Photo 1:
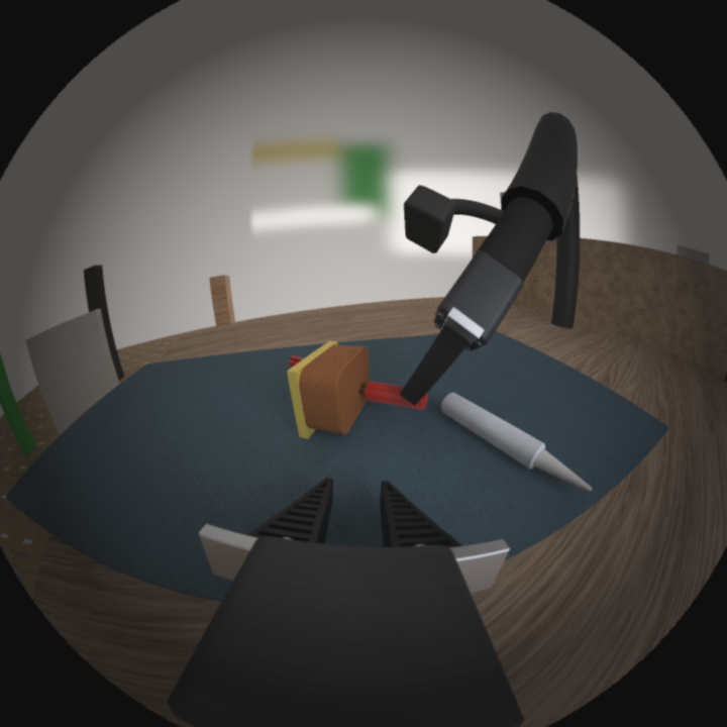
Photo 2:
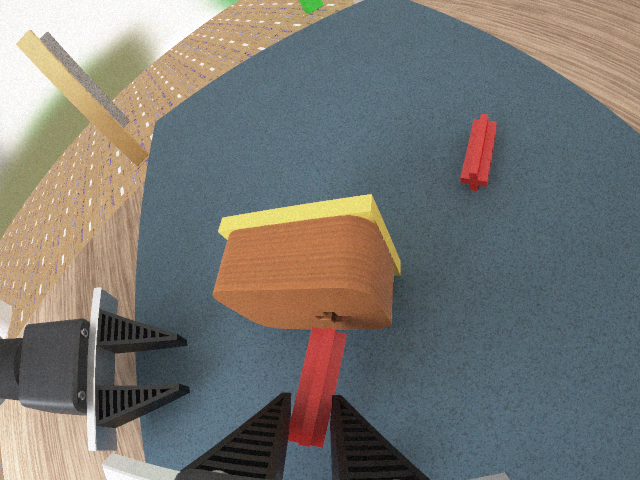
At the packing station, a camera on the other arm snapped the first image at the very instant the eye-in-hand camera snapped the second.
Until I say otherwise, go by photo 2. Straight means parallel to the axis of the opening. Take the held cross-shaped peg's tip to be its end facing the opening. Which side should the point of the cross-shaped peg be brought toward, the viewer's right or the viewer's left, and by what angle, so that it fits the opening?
The viewer's left, 5°
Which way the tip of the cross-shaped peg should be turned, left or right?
It should be turned to the left.
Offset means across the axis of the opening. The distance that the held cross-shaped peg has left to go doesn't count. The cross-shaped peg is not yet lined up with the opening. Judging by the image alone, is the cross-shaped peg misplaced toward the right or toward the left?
Toward the left
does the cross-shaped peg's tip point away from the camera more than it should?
no
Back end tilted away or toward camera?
away
